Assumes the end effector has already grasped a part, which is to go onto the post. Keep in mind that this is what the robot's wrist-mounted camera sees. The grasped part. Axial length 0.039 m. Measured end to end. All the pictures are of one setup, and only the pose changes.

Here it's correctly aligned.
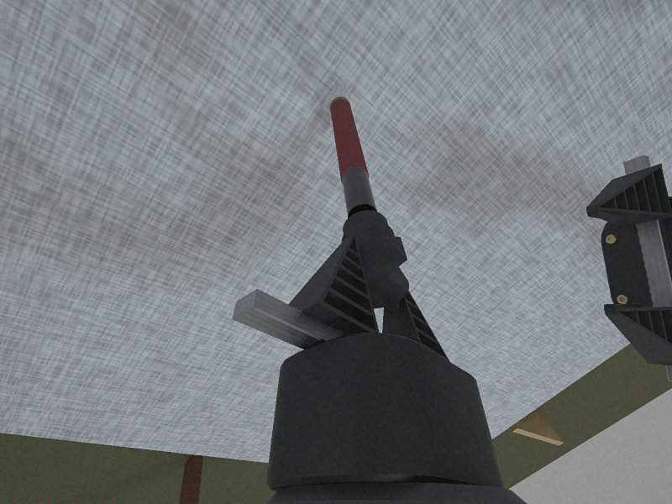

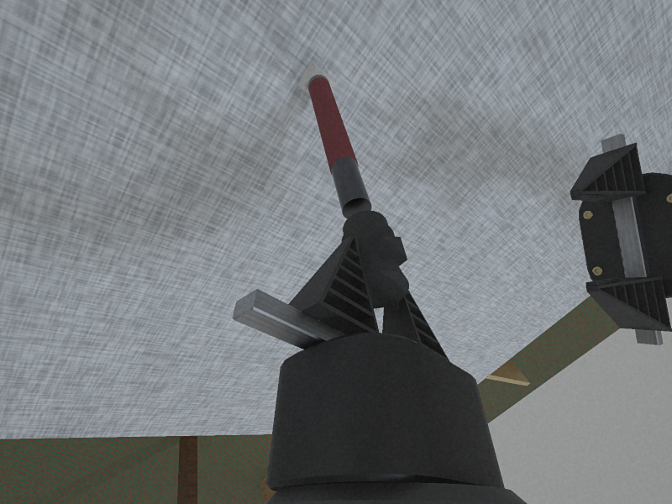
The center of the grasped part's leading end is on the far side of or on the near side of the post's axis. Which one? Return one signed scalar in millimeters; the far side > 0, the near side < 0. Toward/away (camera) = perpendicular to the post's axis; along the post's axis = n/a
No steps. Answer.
1.8
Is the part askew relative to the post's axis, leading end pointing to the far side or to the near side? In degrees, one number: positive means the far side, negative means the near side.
7.0
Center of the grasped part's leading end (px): (365, 228)
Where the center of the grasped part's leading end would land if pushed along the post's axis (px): (359, 211)

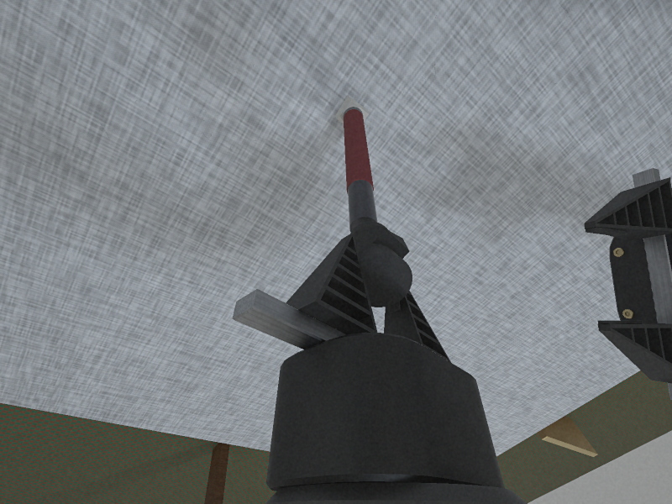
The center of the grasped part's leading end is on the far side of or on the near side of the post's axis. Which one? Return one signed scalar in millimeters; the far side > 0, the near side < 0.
-1.7
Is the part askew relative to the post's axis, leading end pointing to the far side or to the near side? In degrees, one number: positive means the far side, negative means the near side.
19.8
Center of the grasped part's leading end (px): (369, 241)
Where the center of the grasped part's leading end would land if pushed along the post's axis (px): (367, 225)
